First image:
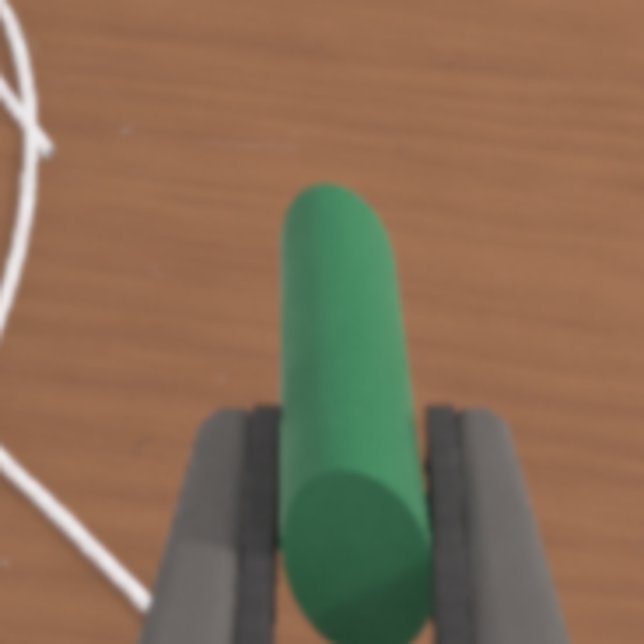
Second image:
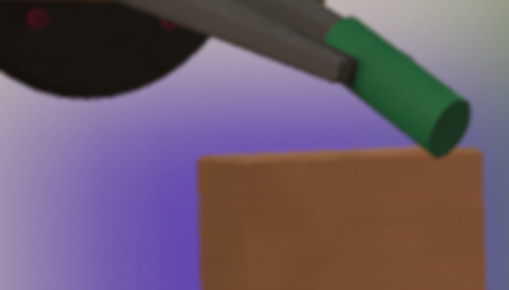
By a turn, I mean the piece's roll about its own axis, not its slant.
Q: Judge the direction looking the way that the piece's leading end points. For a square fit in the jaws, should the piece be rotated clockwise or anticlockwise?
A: clockwise
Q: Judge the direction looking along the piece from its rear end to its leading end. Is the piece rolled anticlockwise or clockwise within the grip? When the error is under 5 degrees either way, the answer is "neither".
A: anticlockwise
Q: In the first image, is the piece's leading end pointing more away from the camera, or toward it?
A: away
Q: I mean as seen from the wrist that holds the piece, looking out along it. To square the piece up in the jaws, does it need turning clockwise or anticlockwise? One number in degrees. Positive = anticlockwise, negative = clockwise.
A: -15.5
